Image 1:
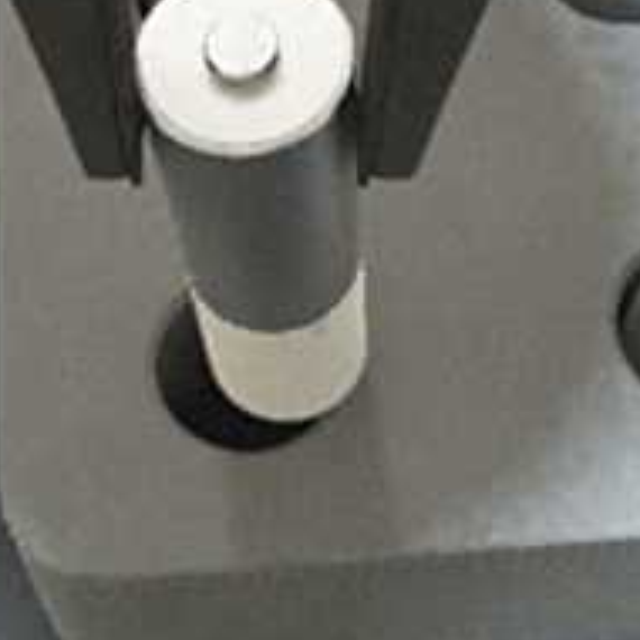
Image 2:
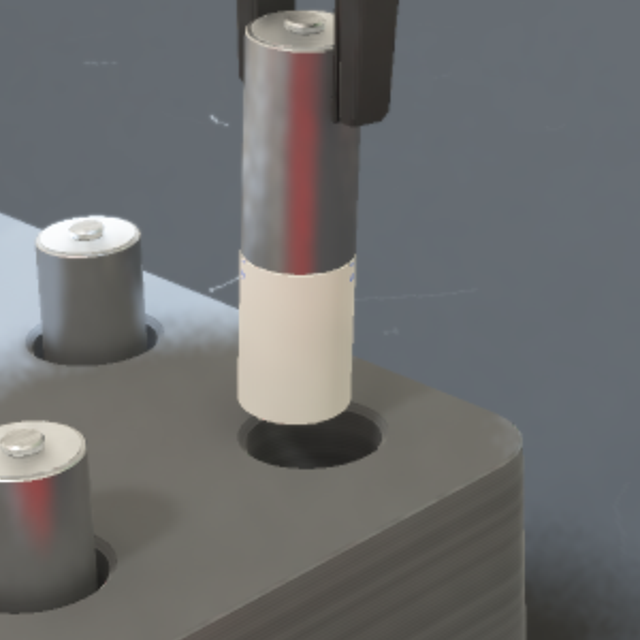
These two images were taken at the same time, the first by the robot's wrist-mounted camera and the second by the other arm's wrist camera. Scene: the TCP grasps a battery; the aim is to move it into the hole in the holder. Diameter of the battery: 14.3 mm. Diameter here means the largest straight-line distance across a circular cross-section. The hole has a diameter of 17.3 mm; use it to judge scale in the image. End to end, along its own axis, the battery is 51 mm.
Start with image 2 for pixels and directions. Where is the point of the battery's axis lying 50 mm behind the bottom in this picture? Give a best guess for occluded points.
(304, 28)
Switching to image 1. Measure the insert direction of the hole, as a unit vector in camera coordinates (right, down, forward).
[0.00, 0.49, 0.87]
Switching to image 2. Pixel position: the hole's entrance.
(313, 432)
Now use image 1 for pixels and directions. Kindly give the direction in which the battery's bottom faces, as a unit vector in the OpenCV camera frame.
[0.08, 0.47, 0.88]
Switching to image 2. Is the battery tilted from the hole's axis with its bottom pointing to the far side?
Yes
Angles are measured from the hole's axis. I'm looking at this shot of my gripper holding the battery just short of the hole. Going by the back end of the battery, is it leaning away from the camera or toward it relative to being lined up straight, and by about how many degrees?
Toward the camera, 3°
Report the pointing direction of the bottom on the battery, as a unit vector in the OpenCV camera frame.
[-0.04, 0.95, 0.32]
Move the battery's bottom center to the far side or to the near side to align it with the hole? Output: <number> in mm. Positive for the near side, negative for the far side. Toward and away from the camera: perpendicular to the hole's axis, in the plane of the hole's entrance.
3
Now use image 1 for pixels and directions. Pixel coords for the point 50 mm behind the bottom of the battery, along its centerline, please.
(242, 54)
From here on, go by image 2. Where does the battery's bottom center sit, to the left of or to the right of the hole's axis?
Left
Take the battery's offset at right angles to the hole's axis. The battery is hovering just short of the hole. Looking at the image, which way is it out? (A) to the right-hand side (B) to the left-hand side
B
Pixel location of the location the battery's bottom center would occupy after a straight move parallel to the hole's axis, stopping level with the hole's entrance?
(295, 422)
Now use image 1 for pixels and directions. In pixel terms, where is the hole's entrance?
(247, 360)
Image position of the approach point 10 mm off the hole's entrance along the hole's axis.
(246, 316)
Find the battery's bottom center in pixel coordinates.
(287, 347)
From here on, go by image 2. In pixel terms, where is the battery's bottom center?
(294, 399)
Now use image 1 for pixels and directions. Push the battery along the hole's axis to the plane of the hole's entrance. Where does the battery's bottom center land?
(286, 361)
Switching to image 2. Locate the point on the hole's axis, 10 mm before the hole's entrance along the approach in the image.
(310, 360)
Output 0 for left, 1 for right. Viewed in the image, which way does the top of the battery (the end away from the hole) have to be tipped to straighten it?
0
